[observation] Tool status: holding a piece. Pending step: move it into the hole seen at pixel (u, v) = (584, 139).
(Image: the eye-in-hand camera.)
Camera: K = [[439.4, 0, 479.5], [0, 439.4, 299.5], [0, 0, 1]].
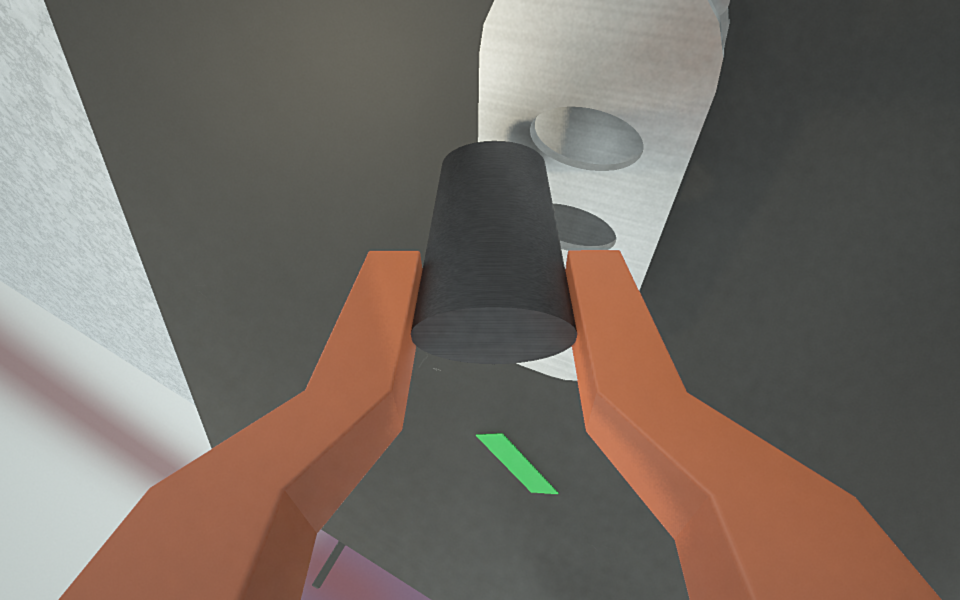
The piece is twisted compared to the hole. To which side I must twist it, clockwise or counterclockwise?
Clockwise
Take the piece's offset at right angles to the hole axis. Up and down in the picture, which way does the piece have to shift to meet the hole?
Up
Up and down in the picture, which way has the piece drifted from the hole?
Down
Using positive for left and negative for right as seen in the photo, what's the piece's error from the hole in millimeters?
+18.7 mm
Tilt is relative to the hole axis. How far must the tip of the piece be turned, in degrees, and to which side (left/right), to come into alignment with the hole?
23 degrees, right
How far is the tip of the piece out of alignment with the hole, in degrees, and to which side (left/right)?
23 degrees, left
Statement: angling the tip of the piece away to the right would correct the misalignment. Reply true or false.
true
